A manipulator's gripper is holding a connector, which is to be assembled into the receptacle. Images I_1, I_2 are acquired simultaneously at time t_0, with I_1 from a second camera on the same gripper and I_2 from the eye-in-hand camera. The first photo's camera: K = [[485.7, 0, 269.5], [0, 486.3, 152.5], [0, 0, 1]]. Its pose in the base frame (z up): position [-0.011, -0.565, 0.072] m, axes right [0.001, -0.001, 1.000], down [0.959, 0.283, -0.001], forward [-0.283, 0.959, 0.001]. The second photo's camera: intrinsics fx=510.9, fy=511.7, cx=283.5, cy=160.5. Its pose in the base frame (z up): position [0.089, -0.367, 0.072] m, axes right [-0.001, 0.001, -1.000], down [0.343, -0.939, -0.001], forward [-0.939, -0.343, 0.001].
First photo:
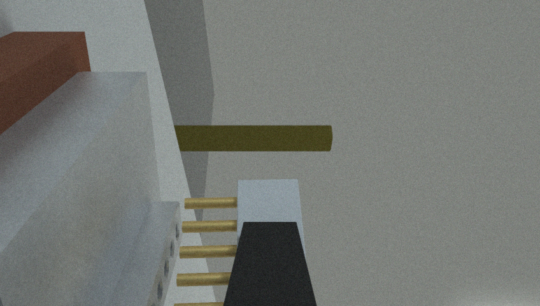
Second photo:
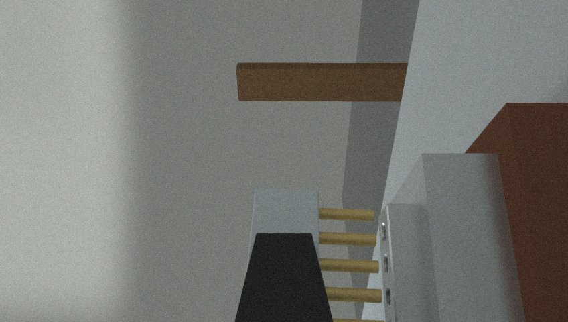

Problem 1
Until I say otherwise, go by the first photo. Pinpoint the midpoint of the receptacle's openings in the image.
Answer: (166, 268)
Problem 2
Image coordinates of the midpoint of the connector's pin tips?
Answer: (180, 252)
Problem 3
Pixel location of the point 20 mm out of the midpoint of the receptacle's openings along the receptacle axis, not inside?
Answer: (246, 268)
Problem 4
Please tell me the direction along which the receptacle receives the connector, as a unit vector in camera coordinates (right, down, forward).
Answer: [-1.00, 0.00, 0.00]
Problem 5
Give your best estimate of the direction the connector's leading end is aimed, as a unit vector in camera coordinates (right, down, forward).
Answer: [-1.00, 0.02, -0.04]
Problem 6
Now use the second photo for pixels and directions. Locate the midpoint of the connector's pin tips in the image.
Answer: (378, 267)
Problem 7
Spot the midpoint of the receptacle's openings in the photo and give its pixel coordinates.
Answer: (388, 296)
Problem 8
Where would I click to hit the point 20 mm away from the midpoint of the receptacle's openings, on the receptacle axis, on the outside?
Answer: (307, 296)
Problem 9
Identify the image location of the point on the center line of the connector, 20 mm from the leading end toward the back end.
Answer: (298, 263)
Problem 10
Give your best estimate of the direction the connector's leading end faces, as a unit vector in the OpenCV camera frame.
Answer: [1.00, 0.04, -0.02]
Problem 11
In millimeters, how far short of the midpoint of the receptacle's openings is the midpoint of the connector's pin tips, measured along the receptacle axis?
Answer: 2.1 mm
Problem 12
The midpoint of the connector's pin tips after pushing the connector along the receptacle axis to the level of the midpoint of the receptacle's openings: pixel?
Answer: (386, 267)
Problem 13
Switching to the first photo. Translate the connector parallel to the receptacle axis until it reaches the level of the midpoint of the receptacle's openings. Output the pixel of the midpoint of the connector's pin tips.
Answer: (172, 252)
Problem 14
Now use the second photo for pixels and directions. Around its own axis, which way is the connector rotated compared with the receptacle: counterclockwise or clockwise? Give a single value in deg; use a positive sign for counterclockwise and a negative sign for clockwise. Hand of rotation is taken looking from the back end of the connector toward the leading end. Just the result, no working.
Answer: 21
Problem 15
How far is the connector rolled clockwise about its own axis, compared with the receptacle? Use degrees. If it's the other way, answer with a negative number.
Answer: -21
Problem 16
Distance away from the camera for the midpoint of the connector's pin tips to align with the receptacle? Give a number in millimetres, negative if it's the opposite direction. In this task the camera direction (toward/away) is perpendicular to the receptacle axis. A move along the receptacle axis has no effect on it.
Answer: -0.5
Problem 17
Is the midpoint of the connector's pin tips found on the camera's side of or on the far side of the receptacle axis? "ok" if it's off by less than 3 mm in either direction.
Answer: ok
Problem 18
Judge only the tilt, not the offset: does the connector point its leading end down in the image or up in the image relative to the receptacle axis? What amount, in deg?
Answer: 2 degrees down
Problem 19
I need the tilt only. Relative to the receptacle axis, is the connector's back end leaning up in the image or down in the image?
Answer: up
